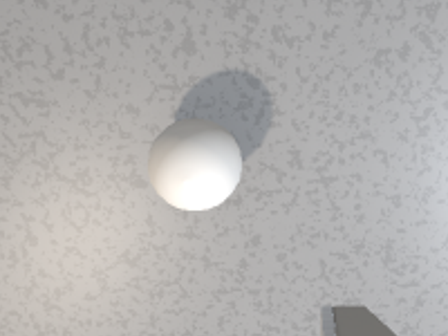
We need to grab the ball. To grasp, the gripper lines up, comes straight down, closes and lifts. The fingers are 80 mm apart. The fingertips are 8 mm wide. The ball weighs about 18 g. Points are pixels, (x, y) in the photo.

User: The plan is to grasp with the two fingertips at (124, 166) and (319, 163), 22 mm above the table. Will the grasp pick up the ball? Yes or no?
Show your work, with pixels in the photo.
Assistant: Way in: clear.
The fingers overlap it by 16 mm from their tips.
Width at the pads: 37 mm
Once gripped, the pads press on it about 10° from head-on.
Weight: about 18 g
Center of mass: (195, 164), 1 mm horizontally from the middle of where it's gripped
The pads can hold that.
Answer: Yes
